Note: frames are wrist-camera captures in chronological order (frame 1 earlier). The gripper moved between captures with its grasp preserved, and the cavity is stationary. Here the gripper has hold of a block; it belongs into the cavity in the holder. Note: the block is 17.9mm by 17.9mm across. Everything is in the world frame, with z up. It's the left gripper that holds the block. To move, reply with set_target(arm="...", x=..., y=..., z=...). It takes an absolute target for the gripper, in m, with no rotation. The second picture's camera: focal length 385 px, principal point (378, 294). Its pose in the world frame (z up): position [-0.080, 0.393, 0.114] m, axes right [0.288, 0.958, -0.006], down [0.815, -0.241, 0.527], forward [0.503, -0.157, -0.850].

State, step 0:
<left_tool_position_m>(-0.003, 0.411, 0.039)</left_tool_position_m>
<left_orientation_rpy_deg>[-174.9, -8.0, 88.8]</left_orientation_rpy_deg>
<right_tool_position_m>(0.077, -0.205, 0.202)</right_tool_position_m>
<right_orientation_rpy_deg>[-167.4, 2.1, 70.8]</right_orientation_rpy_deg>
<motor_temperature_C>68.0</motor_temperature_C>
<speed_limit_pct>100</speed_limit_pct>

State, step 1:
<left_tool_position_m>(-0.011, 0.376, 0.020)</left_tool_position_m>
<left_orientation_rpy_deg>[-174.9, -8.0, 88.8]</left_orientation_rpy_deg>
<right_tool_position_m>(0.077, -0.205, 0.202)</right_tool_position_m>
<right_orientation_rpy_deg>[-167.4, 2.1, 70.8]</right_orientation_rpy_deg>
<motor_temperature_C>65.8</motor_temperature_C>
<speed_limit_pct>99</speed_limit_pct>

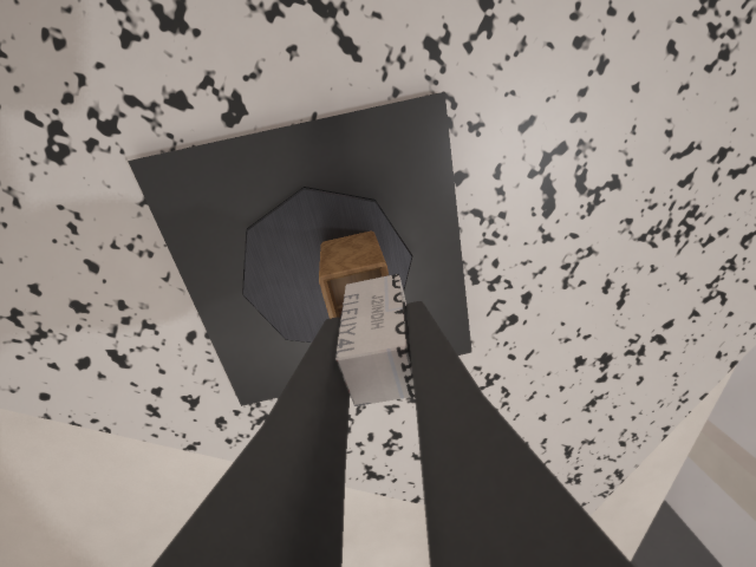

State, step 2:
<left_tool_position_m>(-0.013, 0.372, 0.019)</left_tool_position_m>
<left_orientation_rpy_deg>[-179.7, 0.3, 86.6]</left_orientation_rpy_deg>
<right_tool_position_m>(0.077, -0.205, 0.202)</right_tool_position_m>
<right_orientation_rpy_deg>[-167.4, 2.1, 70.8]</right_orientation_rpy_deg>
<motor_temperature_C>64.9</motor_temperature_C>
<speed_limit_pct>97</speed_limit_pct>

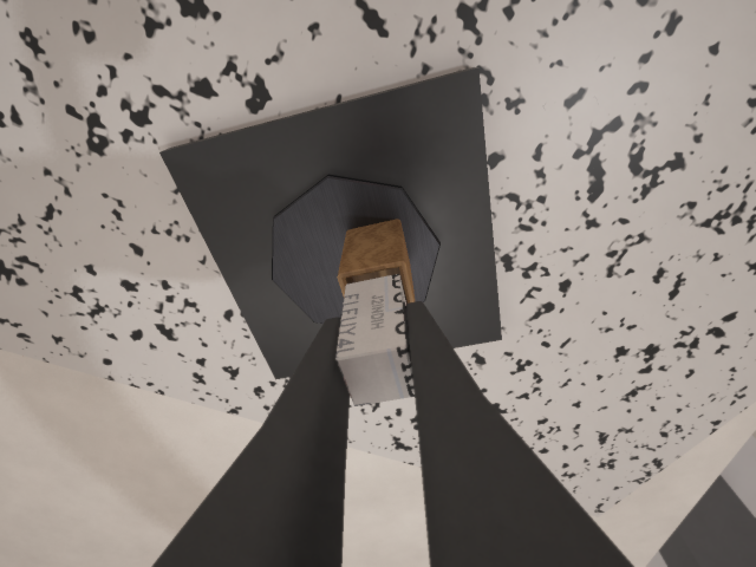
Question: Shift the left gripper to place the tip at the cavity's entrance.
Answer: set_target(arm="left", x=-0.013, y=0.372, z=0.016)
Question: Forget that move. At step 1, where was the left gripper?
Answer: (-0.011, 0.376, 0.020)
